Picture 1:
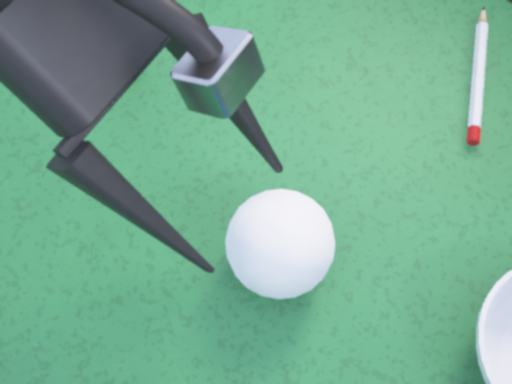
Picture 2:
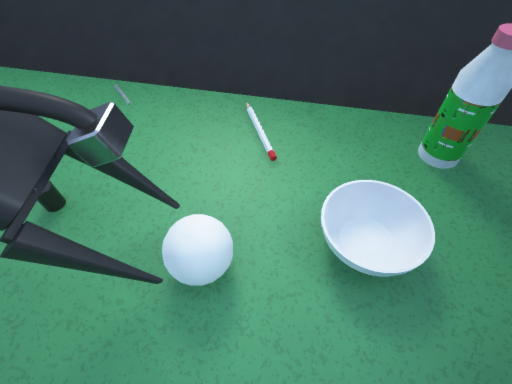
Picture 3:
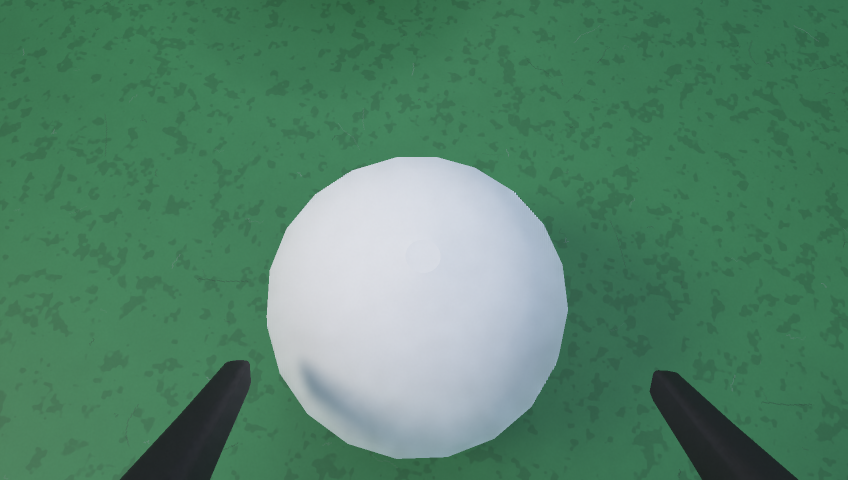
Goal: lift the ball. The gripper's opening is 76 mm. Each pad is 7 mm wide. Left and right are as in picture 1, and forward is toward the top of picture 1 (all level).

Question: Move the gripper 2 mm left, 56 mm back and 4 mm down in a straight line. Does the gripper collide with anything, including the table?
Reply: Yes.
